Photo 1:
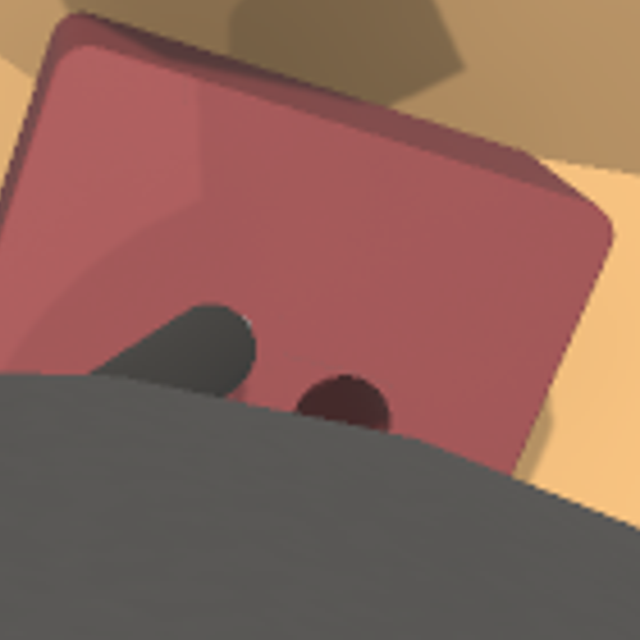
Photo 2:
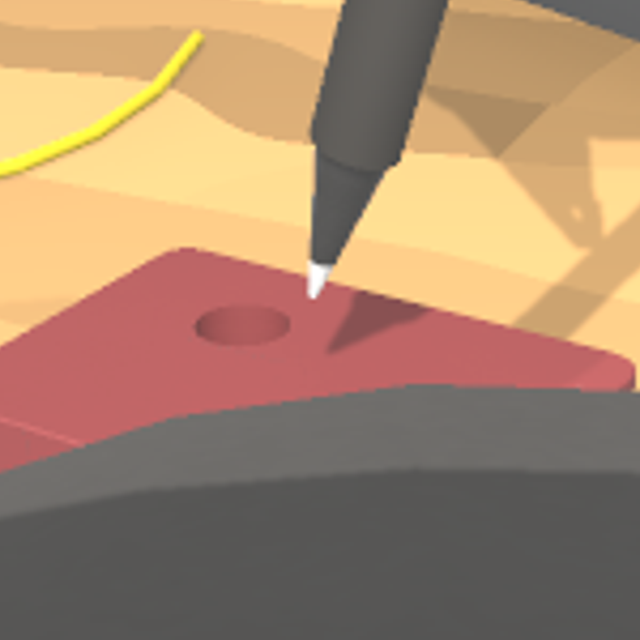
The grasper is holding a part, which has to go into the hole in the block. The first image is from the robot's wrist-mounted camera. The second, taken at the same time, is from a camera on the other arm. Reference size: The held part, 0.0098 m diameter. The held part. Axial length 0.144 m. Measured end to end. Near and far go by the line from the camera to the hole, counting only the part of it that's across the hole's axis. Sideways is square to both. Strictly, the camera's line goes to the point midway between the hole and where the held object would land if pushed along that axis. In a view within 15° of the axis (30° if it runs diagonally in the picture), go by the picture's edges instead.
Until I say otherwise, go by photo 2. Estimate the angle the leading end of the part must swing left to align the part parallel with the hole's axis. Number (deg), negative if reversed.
-14.7

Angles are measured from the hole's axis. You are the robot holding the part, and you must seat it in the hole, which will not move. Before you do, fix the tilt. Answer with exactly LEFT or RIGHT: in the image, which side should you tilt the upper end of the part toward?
LEFT

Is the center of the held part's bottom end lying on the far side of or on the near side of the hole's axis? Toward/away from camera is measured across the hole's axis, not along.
Near side

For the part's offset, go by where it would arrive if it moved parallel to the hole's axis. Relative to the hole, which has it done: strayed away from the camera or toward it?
toward

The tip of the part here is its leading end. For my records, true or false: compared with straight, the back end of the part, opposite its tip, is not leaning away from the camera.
True
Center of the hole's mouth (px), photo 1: [341, 422]
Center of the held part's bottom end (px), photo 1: [246, 323]
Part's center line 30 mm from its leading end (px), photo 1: [186, 367]
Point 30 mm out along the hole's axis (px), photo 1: [376, 497]
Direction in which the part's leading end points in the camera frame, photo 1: [0.37, -0.27, 0.89]
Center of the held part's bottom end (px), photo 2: [312, 295]
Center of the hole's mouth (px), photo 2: [242, 325]
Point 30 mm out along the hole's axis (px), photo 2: [229, 79]
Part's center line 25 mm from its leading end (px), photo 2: [371, 89]
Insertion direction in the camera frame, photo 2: [-0.01, 0.83, 0.56]
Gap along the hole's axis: 11.8 mm
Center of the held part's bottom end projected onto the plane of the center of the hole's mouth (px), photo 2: [315, 392]
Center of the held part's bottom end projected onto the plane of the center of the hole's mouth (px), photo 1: [237, 300]
